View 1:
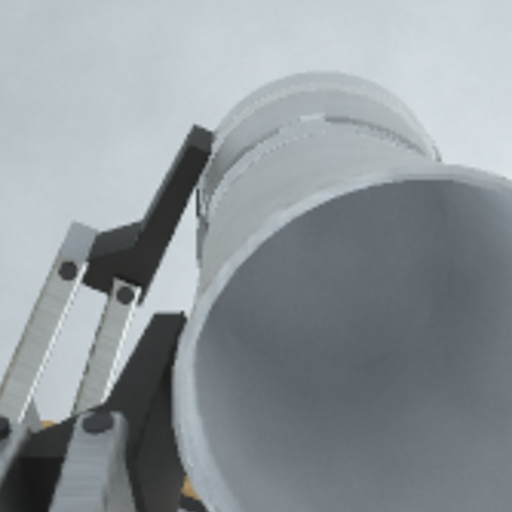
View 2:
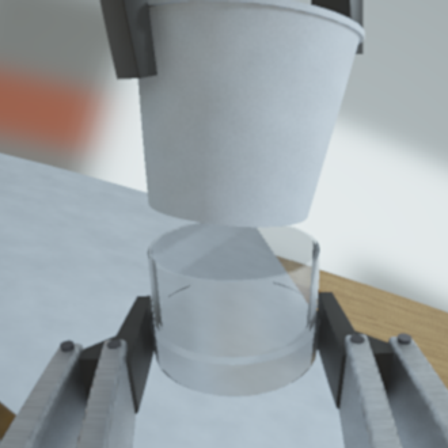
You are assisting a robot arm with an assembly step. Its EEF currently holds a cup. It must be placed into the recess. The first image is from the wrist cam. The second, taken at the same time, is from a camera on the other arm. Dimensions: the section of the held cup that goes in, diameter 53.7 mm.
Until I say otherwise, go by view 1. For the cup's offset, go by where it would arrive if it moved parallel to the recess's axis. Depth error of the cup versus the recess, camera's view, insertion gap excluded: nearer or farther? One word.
nearer

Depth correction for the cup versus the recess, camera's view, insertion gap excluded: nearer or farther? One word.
farther

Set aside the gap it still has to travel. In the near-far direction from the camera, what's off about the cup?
It's too near the camera.

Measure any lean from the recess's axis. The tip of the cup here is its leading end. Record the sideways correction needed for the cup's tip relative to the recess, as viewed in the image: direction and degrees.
Right, 8°

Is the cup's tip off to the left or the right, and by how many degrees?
The left, 8°
